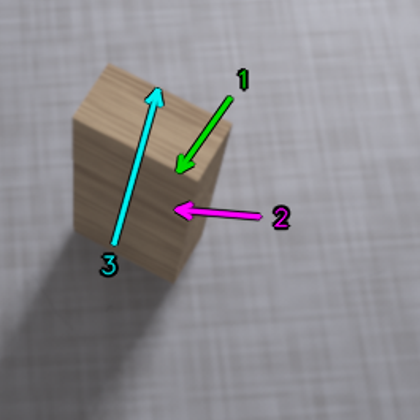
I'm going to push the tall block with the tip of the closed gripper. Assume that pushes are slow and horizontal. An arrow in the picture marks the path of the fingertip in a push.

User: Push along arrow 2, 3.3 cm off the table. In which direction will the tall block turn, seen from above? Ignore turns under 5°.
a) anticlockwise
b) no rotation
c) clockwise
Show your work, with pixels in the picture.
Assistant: The push goes from (258, 216) to (177, 209).
In the picture, it goes mostly left.
The center of mass is at (144, 183). Projected to the push's height, it's at (141, 206).
The push's line passes through the center of mass.
Pushing left, through the center of mass, slides it with almost no turn.
Answer: b
